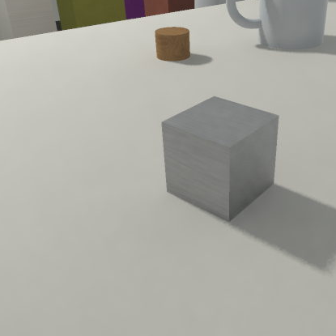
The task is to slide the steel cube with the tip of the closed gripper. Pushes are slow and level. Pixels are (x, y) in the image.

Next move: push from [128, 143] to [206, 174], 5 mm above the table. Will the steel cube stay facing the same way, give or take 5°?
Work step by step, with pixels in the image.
In the image, it goes mostly right.
The center of mass is at [221, 154]. Projected to the push's height, it's at [221, 180].
The push's line passes through the center of mass.
Pushing right, through the center of mass, slides it with almost no turn.
Answer: Yes
